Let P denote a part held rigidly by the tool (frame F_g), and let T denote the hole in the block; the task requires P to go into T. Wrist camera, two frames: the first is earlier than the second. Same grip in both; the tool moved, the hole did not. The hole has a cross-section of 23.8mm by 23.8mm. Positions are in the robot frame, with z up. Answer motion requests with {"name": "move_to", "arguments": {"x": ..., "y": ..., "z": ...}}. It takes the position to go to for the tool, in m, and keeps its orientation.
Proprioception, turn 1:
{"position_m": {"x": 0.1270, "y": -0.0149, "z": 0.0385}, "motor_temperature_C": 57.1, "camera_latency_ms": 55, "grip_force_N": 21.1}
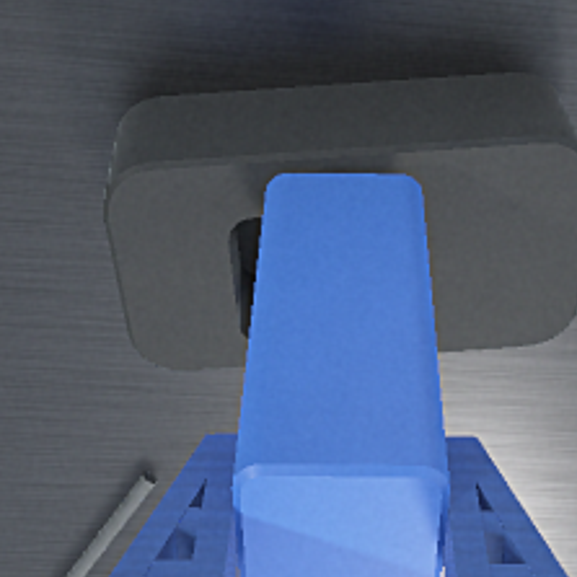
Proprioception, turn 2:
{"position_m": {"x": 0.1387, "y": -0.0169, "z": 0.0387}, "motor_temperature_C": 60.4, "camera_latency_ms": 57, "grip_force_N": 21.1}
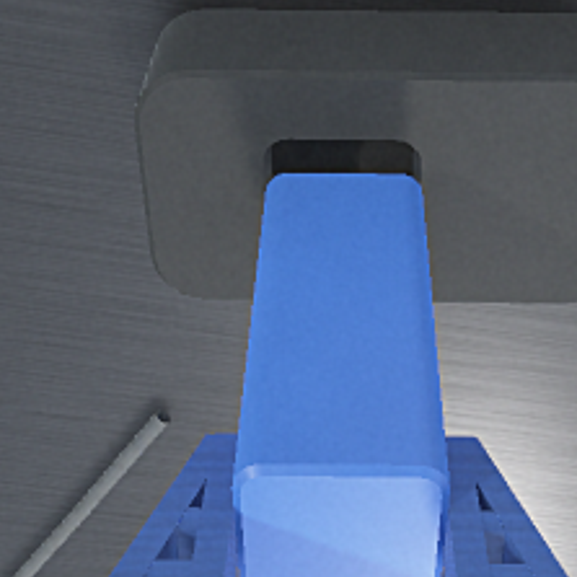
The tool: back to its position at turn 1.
{"name": "move_to", "arguments": {"x": 0.1270, "y": -0.0149, "z": 0.0385}}

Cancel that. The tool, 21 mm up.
{"name": "move_to", "arguments": {"x": 0.1387, "y": -0.0169, "z": 0.0597}}

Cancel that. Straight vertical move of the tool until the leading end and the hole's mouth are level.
{"name": "move_to", "arguments": {"x": 0.1387, "y": -0.0169, "z": 0.0301}}

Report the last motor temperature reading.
60.4 C
